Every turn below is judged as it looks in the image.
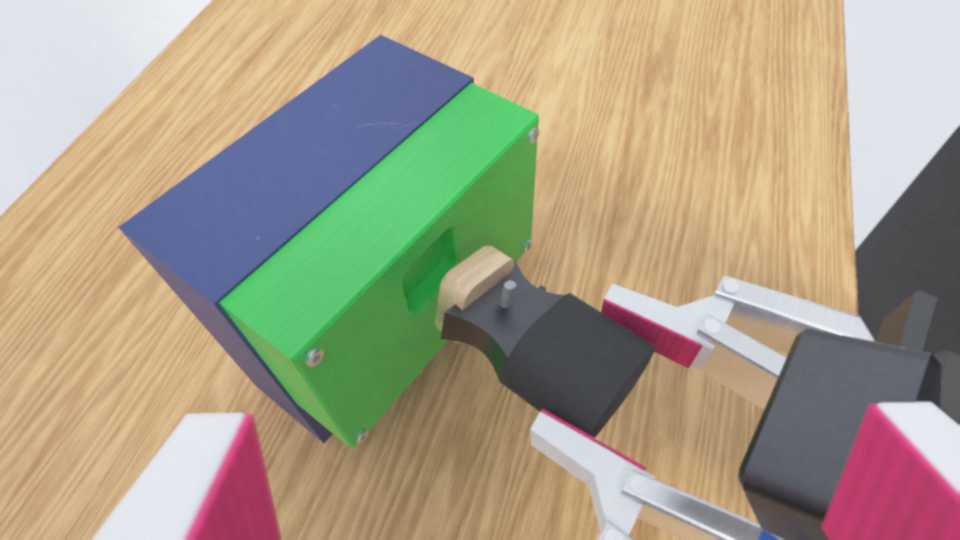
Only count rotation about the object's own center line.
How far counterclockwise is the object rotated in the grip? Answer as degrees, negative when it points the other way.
-22
